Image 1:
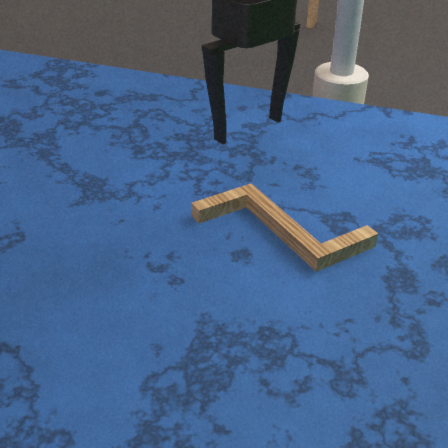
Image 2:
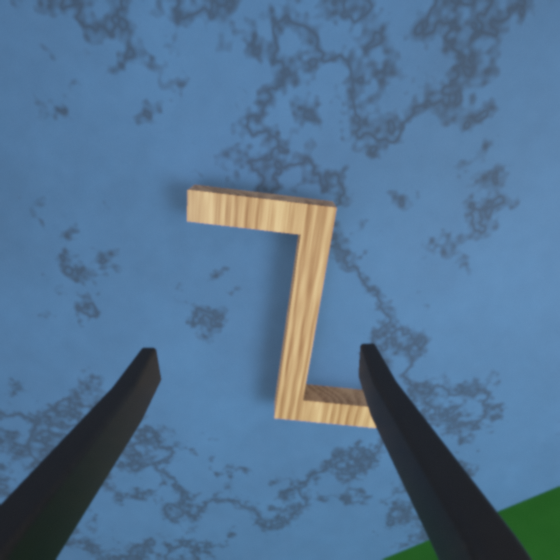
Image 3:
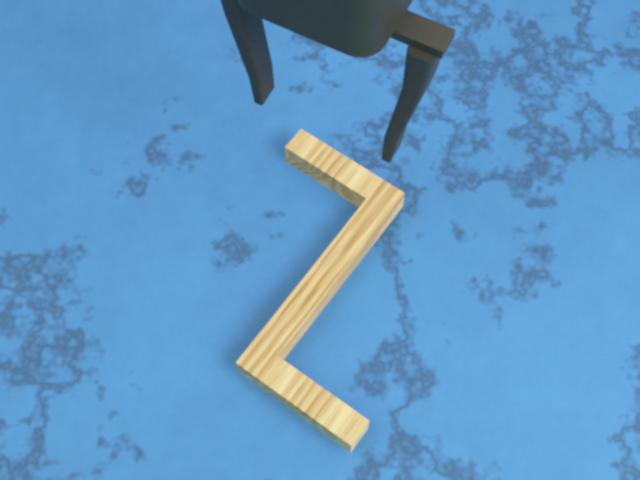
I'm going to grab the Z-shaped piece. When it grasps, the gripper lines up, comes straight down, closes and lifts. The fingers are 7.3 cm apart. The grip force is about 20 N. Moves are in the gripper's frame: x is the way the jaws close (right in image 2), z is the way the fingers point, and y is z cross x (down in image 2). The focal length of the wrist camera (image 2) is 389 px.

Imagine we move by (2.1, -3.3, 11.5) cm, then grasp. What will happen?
A finger hits the Z-shaped piece on the way in.

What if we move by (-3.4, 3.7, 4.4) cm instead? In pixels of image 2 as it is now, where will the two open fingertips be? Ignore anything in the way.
(128, 377) and (272, 374)

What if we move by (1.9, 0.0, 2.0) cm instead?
(219, 335) and (396, 331)

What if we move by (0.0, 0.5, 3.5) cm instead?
(182, 330) and (344, 326)

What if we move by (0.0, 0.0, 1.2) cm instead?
(167, 347) and (353, 344)

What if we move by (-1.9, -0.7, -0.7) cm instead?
(94, 361) and (307, 357)

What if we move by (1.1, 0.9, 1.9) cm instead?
(200, 356) and (375, 352)

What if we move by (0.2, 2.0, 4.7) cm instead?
(197, 343) and (344, 340)
